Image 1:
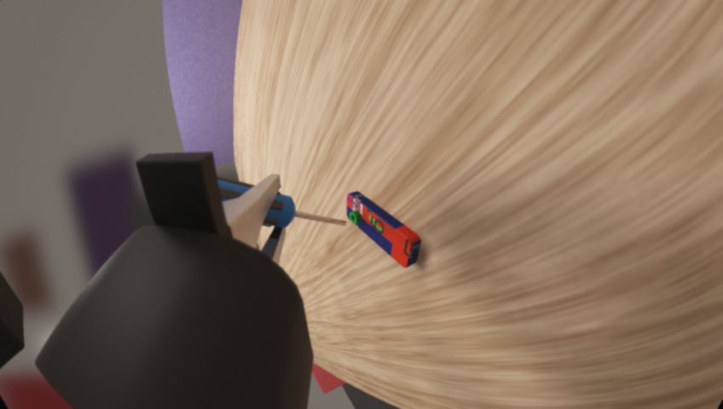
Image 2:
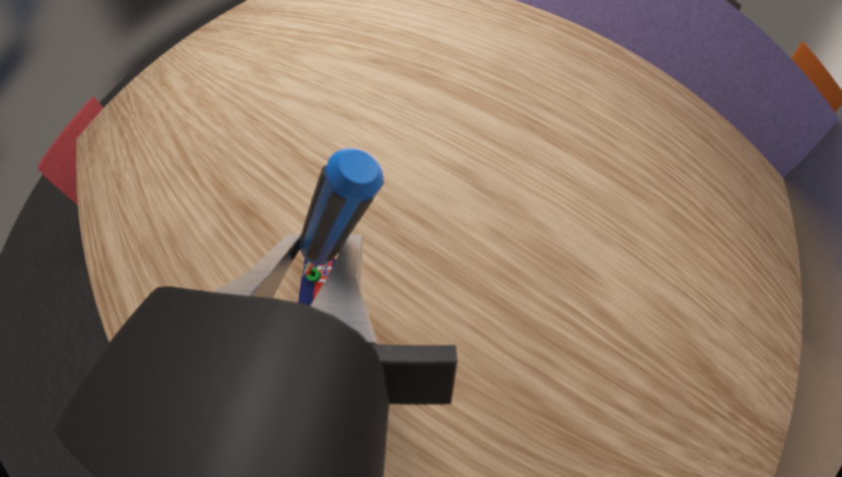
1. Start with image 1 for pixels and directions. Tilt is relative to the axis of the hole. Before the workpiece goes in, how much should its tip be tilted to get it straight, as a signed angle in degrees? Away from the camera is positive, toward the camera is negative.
-18°
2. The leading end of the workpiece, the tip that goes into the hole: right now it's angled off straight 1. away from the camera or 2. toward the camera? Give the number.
1
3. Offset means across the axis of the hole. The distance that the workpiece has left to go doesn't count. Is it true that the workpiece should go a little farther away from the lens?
Yes
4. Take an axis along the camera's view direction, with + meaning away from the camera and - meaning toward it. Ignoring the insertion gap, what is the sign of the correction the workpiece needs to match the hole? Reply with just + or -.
+
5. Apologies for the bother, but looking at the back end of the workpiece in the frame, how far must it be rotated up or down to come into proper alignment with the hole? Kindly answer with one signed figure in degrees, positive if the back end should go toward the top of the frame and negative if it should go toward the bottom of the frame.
-21°
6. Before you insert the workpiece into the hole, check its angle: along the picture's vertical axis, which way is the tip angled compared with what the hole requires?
Down
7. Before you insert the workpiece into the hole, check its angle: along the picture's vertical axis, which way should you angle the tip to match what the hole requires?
Up
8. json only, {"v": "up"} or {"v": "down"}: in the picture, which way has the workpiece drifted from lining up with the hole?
{"v": "down"}
